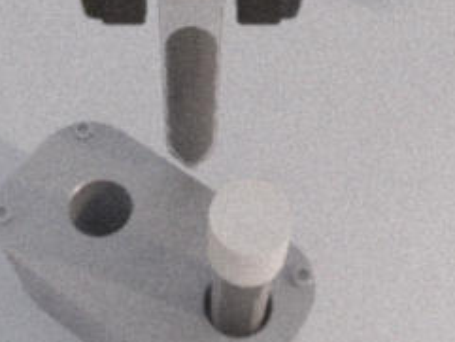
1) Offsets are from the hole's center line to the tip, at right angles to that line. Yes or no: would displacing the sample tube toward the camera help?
Yes
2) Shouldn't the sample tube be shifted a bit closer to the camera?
Yes
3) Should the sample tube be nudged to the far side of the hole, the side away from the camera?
No
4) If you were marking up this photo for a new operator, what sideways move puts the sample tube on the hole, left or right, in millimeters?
Left, 21 mm
